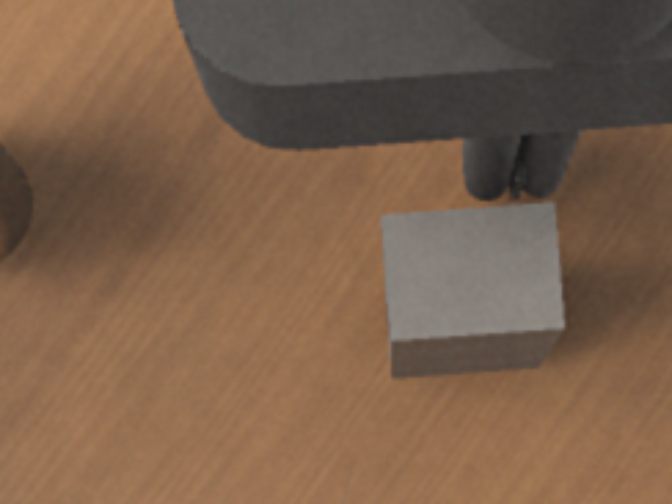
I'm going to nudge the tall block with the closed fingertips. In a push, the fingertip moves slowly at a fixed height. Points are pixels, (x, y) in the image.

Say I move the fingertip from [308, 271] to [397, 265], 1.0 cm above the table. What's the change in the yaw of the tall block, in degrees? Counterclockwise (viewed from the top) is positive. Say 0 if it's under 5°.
-20
